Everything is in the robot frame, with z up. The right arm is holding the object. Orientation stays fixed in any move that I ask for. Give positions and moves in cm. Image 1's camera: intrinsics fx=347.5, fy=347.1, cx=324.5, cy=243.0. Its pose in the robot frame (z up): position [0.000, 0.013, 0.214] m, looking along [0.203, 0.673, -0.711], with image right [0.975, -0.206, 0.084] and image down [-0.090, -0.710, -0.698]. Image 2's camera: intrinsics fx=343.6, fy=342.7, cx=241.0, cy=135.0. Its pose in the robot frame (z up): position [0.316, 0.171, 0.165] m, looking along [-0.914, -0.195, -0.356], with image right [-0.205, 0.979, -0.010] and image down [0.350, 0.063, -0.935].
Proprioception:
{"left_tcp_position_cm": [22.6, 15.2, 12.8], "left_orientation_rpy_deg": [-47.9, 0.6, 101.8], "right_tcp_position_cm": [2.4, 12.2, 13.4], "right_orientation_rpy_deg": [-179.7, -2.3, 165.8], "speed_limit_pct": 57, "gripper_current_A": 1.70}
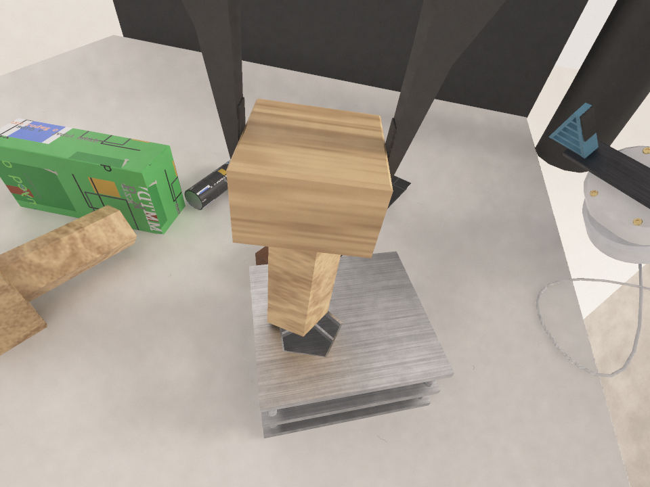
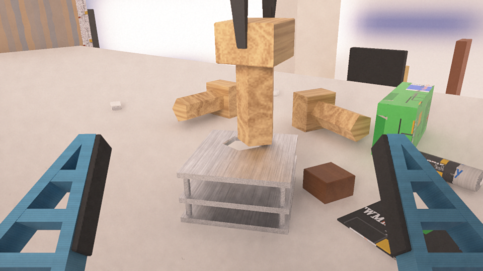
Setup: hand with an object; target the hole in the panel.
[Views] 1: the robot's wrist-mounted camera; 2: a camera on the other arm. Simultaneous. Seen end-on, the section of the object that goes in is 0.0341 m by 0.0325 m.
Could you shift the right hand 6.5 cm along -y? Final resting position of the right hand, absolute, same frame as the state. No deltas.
[2.4, 5.7, 13.4]
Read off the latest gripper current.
1.70 A
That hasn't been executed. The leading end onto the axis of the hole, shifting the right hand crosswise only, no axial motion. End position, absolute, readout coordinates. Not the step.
[2.9, 11.0, 13.4]
